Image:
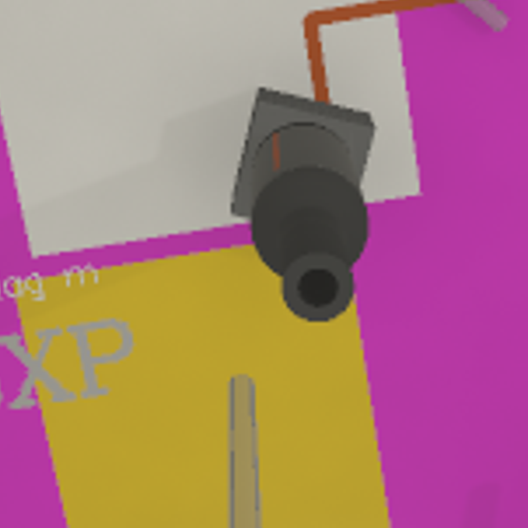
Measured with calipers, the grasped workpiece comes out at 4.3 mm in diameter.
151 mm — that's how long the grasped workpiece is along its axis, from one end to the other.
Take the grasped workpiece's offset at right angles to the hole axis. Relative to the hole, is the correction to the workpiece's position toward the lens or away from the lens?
Toward the lens
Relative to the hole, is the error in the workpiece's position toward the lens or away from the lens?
Away from the lens
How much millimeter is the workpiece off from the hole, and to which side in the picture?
13.8 mm to the left
